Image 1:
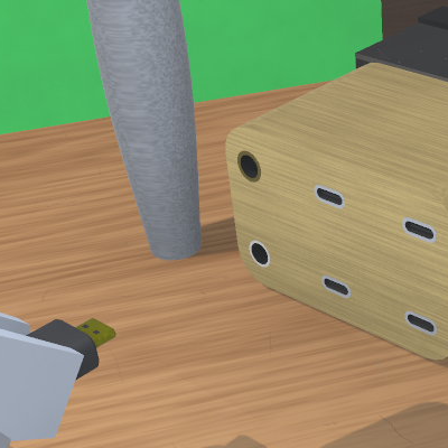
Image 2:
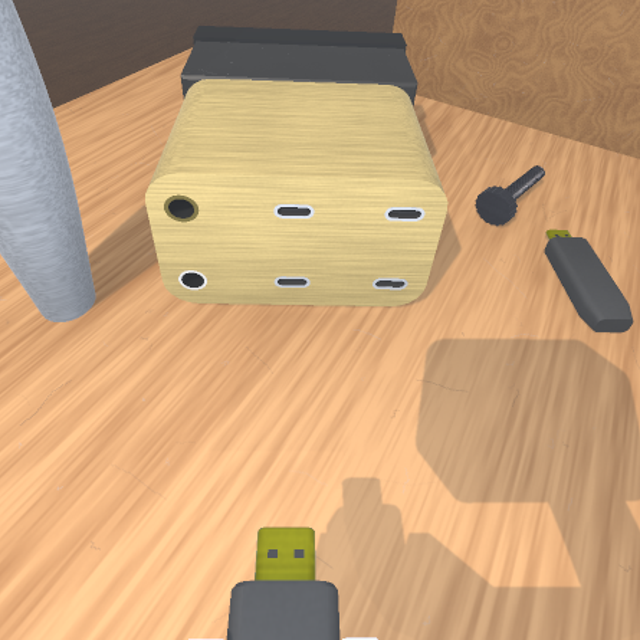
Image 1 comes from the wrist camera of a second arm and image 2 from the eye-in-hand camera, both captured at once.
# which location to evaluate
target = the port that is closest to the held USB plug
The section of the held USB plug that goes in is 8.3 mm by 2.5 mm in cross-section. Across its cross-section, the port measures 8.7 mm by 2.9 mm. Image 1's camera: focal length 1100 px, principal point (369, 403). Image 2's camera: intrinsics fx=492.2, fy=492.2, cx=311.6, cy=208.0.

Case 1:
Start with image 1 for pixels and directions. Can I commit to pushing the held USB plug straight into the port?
Yes. It's lined up and straight, so push it straight in.
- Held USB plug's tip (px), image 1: (104, 327)
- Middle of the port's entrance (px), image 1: (329, 196)
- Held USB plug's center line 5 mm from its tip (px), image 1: (85, 337)
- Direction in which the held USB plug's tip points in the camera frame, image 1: [0.65, -0.49, 0.58]
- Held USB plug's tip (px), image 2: (286, 529)
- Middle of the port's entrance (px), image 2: (294, 211)
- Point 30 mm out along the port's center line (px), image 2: (291, 301)
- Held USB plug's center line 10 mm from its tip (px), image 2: (284, 617)
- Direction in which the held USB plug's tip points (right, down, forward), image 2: [-0.01, -0.63, 0.78]
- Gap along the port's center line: 72.5 mm
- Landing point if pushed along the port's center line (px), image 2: (293, 211)
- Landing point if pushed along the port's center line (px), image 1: (329, 197)
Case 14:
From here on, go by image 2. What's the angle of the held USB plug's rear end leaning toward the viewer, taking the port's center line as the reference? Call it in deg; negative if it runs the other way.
0
